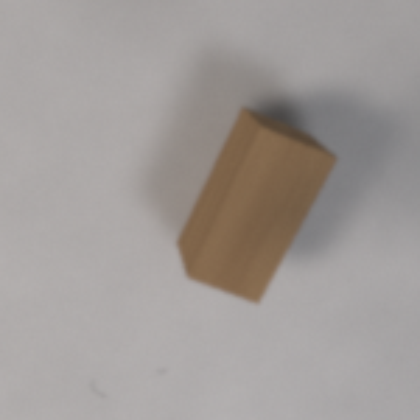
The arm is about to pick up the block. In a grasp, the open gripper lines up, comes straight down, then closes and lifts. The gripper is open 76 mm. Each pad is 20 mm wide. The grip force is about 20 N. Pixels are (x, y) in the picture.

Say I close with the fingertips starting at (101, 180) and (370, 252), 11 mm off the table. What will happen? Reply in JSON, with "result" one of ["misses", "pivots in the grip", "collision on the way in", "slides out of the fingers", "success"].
{"result": "success"}
